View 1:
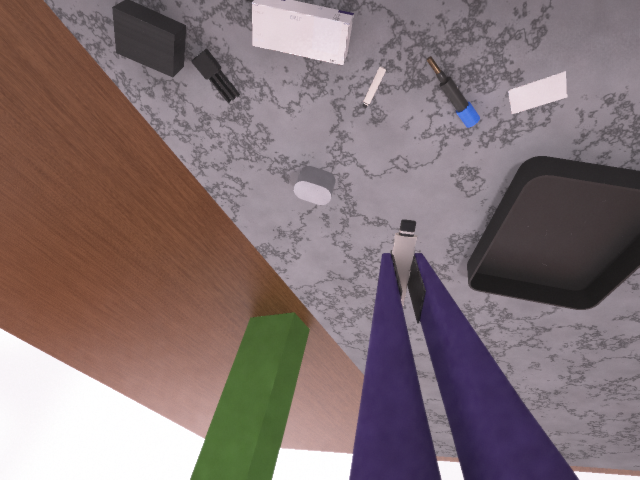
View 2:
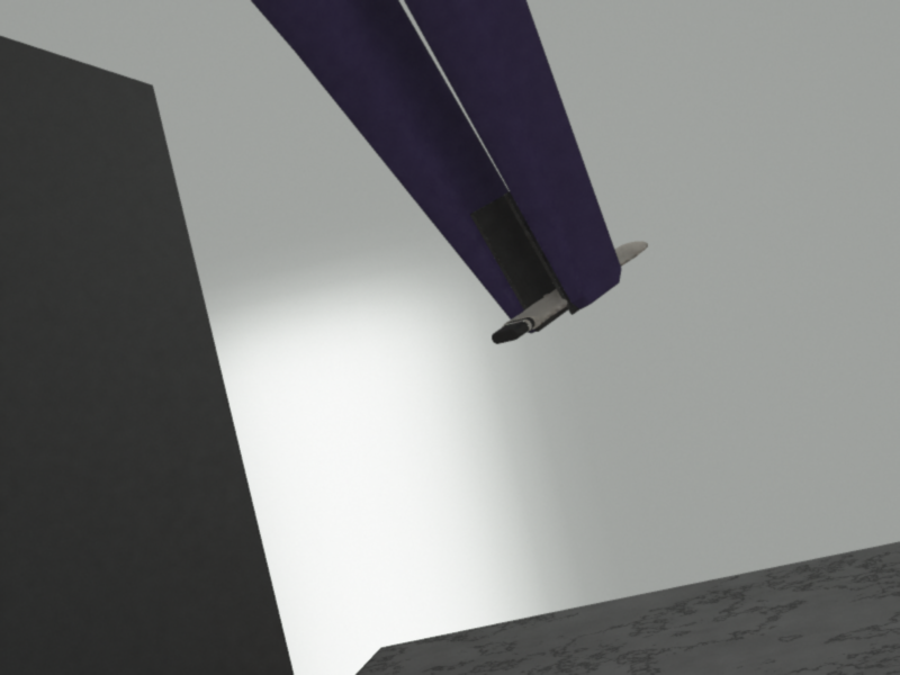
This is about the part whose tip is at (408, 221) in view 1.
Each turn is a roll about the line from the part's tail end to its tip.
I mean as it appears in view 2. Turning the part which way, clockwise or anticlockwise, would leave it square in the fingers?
Anticlockwise
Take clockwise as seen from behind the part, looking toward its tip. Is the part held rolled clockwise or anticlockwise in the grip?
Anticlockwise
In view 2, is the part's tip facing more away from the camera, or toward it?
Toward
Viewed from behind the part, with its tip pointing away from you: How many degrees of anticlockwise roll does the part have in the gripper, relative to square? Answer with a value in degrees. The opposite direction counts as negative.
10.9
